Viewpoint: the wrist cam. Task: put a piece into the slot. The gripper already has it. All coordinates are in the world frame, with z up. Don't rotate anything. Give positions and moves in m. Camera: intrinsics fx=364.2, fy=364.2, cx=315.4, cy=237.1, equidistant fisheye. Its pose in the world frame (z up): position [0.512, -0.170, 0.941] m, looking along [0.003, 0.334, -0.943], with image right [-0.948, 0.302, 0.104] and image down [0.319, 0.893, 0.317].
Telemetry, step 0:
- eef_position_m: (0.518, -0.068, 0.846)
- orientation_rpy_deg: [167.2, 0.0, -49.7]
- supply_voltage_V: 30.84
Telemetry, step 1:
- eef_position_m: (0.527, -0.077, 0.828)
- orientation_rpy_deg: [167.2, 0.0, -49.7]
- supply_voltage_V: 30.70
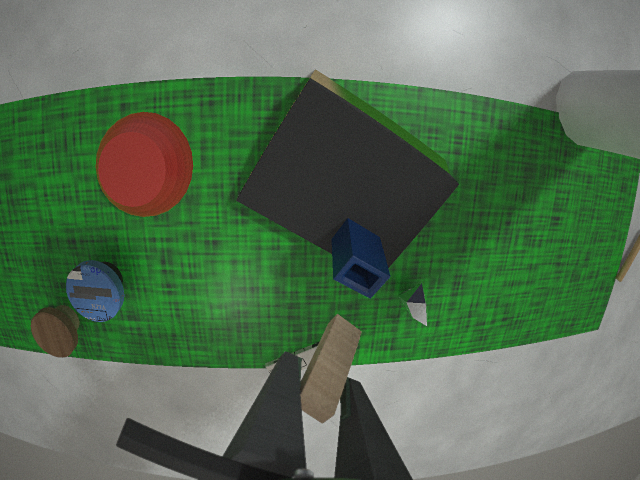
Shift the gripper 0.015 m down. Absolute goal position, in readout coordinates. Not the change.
(0.527, -0.077, 0.813)
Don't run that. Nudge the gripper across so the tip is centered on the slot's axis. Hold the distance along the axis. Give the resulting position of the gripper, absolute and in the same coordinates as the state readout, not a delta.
(0.515, -0.087, 0.832)
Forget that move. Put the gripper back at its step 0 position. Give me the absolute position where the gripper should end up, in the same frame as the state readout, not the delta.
(0.518, -0.068, 0.846)
